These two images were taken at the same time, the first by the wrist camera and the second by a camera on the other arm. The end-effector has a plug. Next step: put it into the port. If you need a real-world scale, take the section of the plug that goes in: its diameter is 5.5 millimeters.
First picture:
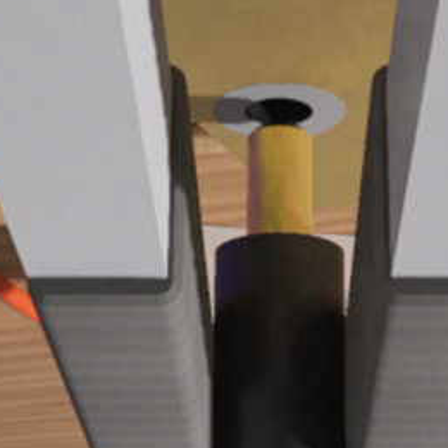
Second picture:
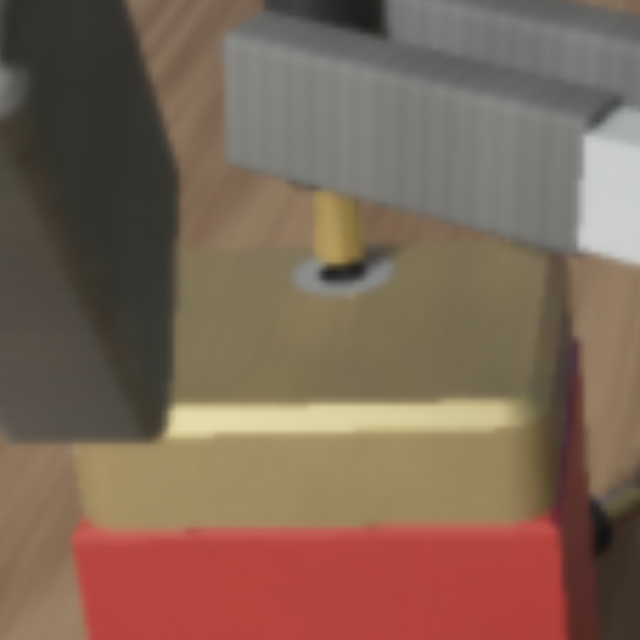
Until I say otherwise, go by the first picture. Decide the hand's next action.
It's lined up and straight, so guide it straight in.
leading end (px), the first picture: (279, 130)
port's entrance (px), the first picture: (278, 111)
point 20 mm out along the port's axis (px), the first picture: (278, 339)
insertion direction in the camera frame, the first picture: [0.00, -0.98, 0.19]
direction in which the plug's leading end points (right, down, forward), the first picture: [0.00, -0.98, 0.19]
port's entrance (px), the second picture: (343, 273)
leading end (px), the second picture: (341, 260)
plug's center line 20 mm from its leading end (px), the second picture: (323, 94)
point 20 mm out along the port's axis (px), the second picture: (325, 108)
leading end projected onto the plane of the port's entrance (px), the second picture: (342, 273)
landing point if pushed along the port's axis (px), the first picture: (279, 111)
